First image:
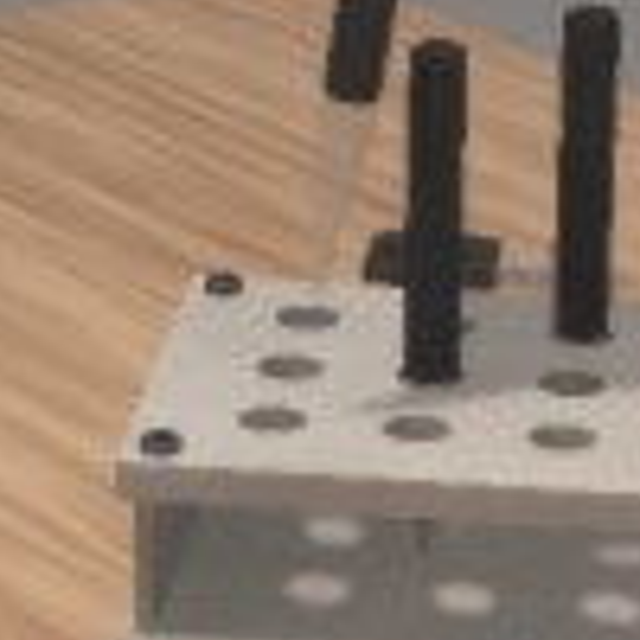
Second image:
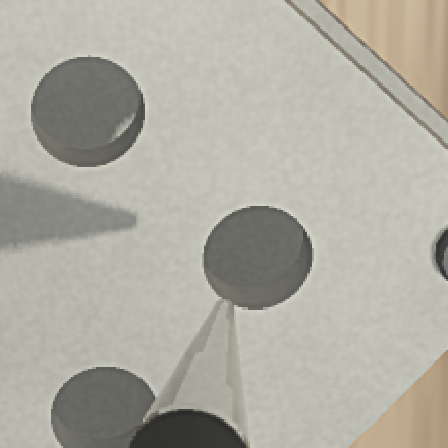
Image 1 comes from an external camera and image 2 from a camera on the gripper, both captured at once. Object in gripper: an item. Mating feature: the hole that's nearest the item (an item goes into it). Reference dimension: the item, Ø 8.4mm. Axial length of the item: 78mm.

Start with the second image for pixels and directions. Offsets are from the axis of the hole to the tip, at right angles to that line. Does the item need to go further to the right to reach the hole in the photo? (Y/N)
Y
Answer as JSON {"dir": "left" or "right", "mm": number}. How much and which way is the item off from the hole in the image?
{"dir": "left", "mm": 4}
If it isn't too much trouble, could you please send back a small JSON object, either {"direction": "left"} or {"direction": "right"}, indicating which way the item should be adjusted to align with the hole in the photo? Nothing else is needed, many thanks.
{"direction": "right"}
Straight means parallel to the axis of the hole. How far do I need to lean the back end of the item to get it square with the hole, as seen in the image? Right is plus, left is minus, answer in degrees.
10°
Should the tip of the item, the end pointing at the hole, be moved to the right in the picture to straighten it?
No
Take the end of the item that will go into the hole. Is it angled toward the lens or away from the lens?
Away from the lens
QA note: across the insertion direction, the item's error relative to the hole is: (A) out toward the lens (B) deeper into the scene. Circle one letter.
A
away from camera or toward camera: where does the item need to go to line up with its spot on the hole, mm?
away from camera, 4 mm
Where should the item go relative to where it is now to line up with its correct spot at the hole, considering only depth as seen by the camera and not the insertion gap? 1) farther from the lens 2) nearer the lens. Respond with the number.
1
